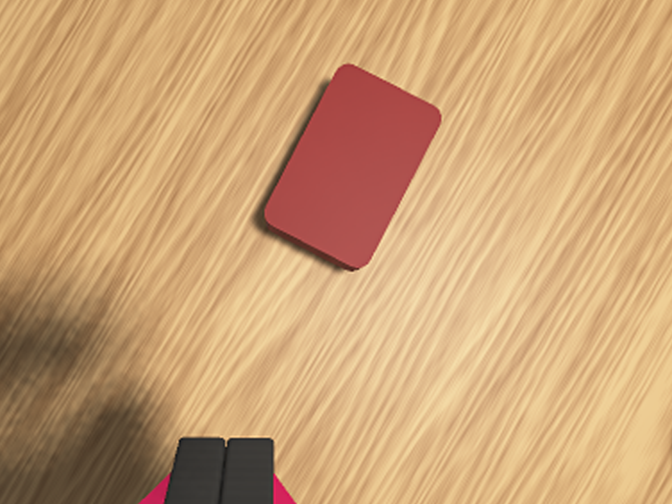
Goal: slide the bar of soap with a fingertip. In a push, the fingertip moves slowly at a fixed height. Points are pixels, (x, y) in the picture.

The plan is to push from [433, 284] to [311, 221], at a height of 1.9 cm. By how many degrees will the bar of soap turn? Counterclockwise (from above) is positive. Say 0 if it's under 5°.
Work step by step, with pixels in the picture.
In the picture, it goes mostly left.
The center of mass is at [350, 171]. Projected to the push's height, it's at [352, 167].
The push's line passes below the center of mass.
Pushing left, below the center of mass, turns it clockwise.
Answer: -37
